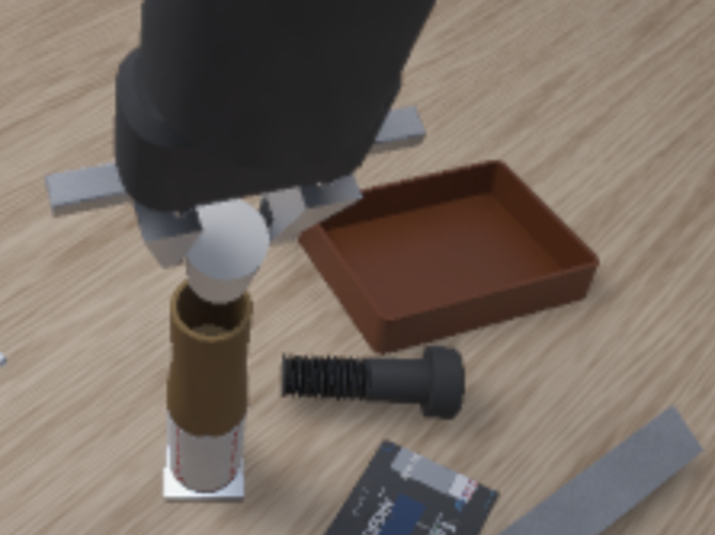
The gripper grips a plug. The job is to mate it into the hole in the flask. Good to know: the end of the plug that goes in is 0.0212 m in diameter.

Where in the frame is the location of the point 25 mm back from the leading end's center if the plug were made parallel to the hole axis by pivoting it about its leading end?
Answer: (222, 219)
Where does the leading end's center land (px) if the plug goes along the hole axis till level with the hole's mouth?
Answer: (217, 302)
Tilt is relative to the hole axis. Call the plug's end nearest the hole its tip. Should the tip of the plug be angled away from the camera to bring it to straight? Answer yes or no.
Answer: no
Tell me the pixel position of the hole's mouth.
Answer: (211, 305)
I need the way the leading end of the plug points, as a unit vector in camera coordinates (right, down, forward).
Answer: [-0.04, 0.25, 0.97]
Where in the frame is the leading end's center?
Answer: (219, 271)
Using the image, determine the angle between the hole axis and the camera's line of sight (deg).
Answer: 31.8°
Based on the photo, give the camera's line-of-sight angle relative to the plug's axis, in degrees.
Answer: 16.7°
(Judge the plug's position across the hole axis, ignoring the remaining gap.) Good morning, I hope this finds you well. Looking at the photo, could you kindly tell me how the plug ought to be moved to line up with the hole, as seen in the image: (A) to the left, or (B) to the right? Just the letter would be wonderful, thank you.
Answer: A
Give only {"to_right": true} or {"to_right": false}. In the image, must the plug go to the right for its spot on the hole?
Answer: {"to_right": false}
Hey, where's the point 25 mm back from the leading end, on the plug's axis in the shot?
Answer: (224, 244)
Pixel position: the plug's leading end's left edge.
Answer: (186, 269)
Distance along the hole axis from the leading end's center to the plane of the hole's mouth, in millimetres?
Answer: 17.1 mm
